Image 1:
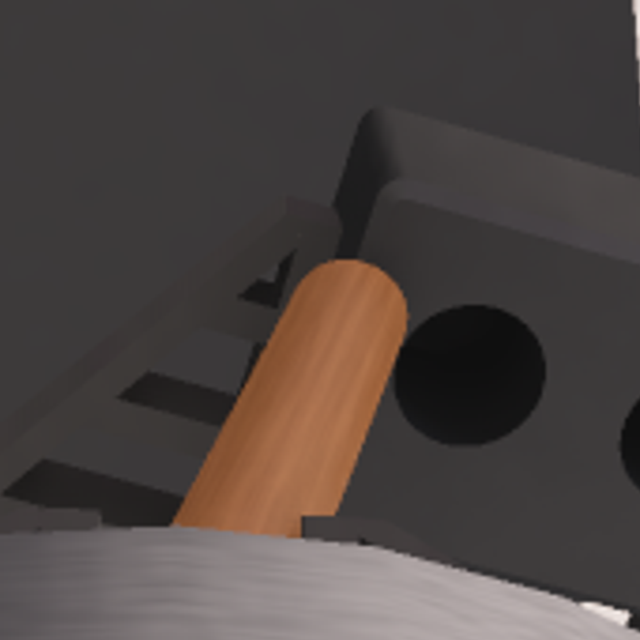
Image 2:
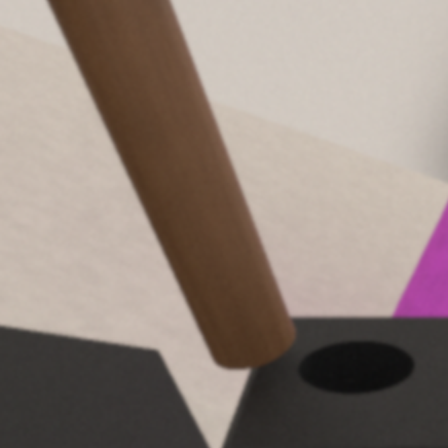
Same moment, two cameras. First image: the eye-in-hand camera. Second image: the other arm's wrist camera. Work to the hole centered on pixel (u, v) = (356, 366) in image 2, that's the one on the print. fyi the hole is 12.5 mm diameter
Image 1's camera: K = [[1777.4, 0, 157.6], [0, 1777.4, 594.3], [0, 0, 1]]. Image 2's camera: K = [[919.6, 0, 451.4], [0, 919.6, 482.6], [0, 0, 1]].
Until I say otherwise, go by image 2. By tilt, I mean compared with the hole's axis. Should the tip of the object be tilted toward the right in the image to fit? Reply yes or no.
no

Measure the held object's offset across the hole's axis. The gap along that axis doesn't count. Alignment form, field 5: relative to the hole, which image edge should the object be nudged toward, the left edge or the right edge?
Right edge

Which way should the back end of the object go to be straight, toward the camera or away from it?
Away from the camera, by 7°.

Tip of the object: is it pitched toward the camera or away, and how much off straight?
Away, 7°

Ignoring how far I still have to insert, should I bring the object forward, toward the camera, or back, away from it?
I should bring it forward.
